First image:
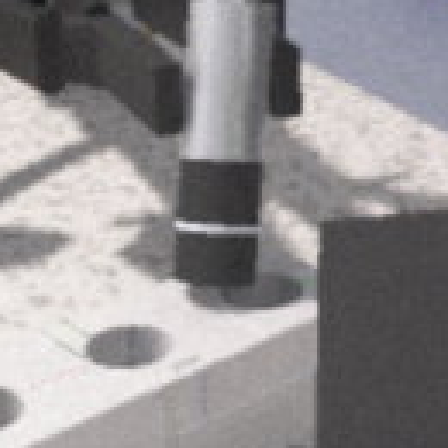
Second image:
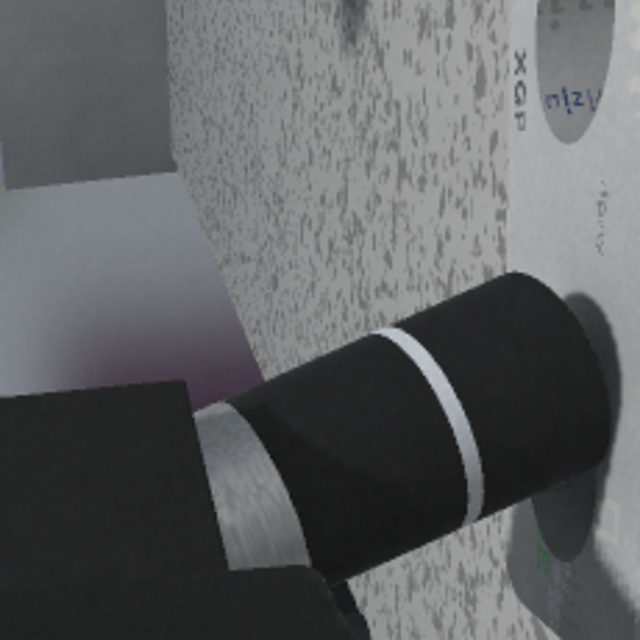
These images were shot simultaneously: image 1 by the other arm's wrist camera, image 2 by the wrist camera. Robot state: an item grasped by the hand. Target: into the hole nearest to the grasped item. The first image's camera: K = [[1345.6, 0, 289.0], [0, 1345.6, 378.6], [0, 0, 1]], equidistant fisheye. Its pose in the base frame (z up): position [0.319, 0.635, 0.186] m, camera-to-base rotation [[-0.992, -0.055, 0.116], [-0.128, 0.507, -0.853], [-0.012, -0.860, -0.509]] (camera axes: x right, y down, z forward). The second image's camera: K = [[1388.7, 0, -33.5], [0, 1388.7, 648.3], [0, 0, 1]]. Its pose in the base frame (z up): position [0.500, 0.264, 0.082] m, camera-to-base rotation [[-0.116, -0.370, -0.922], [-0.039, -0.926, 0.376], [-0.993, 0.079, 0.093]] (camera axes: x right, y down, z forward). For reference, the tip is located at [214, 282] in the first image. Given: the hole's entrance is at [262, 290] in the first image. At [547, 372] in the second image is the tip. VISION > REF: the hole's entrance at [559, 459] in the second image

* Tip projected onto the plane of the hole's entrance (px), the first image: [214, 295]
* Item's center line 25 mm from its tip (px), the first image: [220, 182]
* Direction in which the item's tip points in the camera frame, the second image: [0.91, -0.41, 0.01]
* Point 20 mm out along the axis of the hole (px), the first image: [260, 218]
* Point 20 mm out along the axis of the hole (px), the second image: [364, 476]

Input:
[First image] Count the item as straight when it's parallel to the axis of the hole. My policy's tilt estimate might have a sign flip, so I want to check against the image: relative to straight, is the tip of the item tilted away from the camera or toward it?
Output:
The tip is tilted toward the camera.

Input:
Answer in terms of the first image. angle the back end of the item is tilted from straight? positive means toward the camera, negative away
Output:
-20°
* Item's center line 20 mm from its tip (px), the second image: [362, 455]

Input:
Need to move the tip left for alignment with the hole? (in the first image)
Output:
No

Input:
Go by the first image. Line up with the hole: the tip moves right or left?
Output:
Right
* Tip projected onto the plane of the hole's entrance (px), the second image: [585, 368]

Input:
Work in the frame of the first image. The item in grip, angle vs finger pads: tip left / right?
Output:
Left

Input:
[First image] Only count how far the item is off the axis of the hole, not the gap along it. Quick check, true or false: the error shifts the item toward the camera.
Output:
True

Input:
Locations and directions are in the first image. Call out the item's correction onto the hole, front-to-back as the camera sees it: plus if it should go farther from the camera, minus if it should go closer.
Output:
+1.5 mm

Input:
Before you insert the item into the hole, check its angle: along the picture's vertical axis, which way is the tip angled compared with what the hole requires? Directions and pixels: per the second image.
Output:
Up

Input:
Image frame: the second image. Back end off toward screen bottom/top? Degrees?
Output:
Toward screen bottom, 19°
